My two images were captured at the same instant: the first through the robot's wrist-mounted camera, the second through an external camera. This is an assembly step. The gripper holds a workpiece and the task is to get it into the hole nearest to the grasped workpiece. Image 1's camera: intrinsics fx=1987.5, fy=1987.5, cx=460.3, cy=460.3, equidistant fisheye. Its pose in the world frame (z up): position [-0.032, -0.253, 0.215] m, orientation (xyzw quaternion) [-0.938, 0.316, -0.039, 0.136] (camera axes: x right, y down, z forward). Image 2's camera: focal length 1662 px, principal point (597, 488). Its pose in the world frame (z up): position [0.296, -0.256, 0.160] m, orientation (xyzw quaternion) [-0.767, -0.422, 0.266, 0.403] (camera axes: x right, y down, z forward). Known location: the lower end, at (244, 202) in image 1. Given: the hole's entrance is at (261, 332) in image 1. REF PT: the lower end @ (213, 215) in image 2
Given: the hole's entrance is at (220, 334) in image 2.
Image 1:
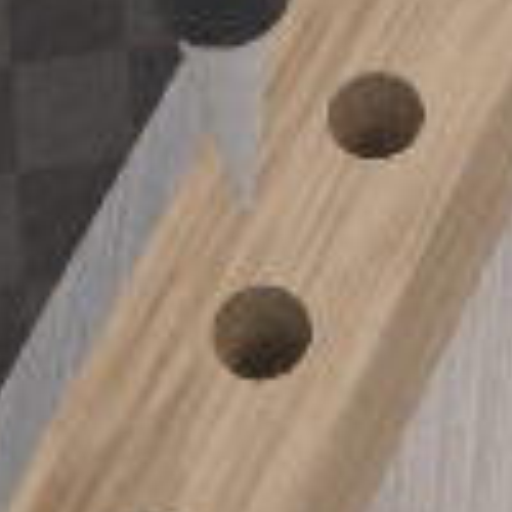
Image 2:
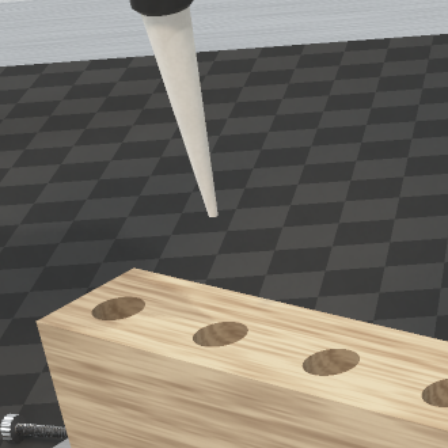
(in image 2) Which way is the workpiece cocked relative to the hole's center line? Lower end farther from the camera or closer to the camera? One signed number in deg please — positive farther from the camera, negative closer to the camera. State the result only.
4
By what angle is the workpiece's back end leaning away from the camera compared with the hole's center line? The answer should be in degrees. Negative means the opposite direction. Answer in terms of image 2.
-4
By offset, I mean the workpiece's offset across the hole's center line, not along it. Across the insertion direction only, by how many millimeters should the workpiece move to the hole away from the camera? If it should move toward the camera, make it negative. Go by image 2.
+2.4 mm
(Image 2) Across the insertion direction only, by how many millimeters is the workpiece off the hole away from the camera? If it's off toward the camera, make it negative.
-2.4 mm
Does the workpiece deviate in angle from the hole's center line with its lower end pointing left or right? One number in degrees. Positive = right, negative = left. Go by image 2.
1
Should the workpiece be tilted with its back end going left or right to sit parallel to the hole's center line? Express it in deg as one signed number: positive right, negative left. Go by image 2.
1
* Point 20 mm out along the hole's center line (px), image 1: (240, 264)
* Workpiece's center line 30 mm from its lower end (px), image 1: (228, 59)
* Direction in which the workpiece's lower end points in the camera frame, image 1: [-0.05, 0.28, 0.96]
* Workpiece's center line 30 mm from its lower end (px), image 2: (178, 67)
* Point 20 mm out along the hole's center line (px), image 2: (201, 243)
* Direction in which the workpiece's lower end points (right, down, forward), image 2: [0.07, 0.80, 0.59]
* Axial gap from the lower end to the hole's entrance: 26.2 mm
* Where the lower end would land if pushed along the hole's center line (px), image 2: (238, 336)
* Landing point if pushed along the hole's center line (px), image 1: (271, 297)
